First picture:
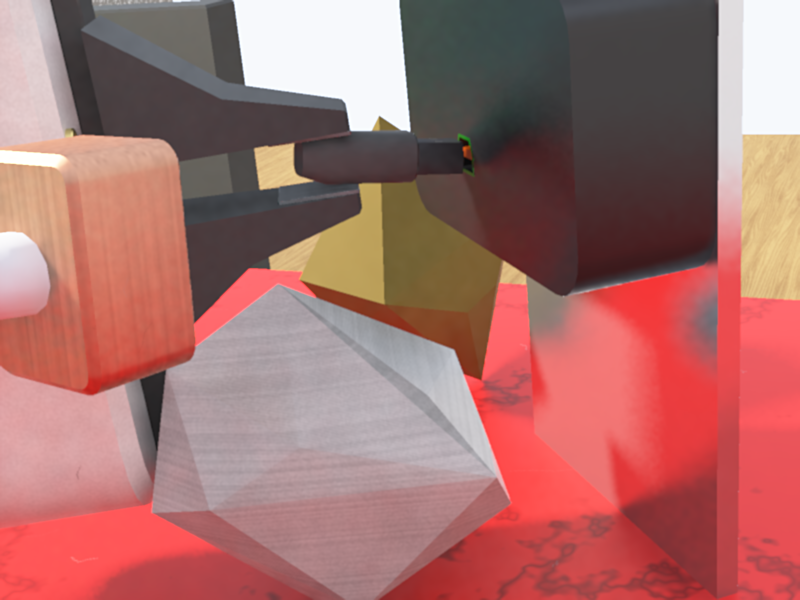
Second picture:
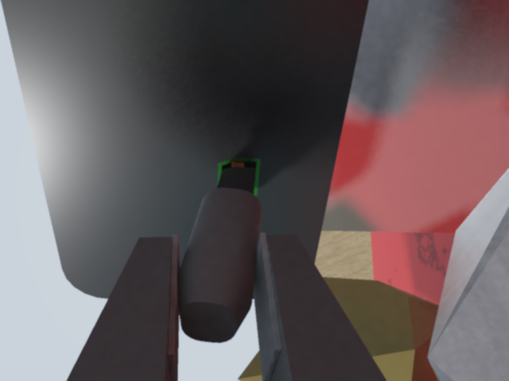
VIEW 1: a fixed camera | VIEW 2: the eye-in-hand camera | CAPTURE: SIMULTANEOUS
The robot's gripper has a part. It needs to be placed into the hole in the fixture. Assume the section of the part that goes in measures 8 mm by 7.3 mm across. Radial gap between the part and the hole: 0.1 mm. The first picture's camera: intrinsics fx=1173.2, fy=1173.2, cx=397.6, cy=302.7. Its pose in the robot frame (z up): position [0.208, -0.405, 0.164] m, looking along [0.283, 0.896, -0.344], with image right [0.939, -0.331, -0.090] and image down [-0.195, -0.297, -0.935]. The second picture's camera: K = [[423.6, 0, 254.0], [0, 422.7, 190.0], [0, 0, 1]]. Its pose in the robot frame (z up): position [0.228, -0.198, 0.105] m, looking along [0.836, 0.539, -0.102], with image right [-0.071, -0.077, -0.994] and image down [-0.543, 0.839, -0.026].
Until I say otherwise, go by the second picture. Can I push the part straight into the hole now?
Not yet. Swing the part's rear end 8 degrees right, pivoting on its tip. Then guide it straight in.
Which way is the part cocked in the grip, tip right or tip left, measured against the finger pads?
Right
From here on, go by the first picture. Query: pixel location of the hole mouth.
(465, 154)
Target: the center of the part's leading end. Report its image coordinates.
(457, 155)
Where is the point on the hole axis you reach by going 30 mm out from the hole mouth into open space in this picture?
(345, 175)
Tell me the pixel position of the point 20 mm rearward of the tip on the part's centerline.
(378, 156)
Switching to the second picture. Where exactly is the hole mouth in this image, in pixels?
(238, 177)
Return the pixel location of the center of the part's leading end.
(238, 182)
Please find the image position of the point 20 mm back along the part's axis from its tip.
(226, 238)
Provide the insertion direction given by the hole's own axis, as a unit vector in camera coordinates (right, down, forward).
[-0.07, -0.54, 0.84]
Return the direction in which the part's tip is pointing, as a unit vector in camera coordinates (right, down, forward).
[0.08, -0.53, 0.85]
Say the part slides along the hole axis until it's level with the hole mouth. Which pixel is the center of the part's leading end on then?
(238, 177)
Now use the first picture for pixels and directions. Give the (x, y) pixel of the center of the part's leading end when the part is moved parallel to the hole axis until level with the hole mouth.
(465, 154)
